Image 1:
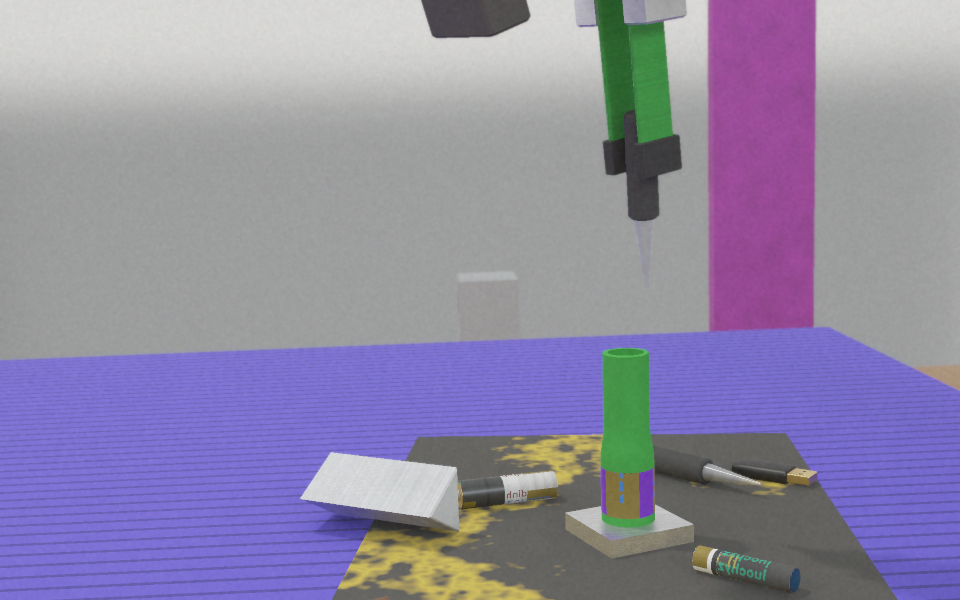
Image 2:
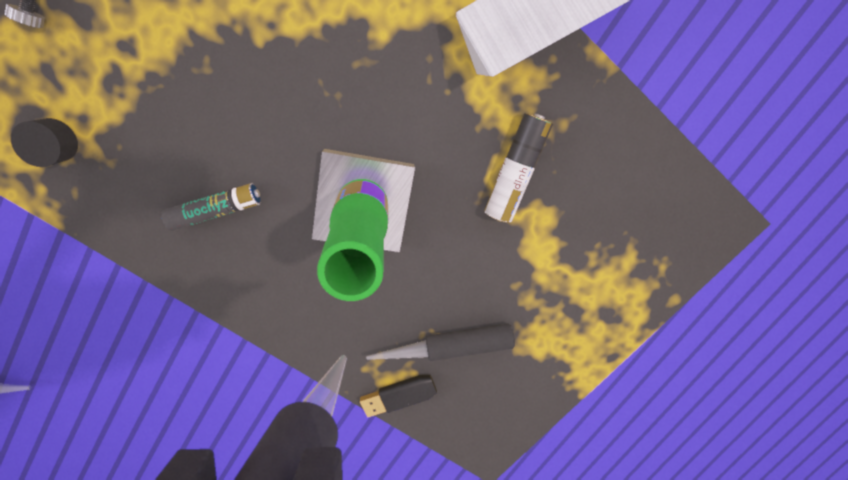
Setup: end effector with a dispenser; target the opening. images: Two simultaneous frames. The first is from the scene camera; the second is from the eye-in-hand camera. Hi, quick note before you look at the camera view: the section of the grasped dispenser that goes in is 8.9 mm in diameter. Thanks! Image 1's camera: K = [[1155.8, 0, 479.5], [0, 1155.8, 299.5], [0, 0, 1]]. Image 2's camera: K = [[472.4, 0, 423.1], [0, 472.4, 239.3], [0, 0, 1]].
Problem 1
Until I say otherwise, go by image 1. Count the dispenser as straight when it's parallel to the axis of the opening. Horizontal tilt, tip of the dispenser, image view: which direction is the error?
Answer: Right
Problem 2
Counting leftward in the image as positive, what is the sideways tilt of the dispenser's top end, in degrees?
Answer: 2°
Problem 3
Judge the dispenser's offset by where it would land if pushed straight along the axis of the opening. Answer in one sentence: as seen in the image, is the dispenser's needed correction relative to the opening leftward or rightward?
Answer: Its needed correction is leftward.
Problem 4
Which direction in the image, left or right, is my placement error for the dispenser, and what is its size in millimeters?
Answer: Right, 9.9 mm
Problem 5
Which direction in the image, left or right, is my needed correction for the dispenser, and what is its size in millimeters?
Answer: Left, 9.9 mm
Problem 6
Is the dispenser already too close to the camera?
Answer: No
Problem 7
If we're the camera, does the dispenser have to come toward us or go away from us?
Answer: toward us
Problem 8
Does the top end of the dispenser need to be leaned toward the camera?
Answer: No
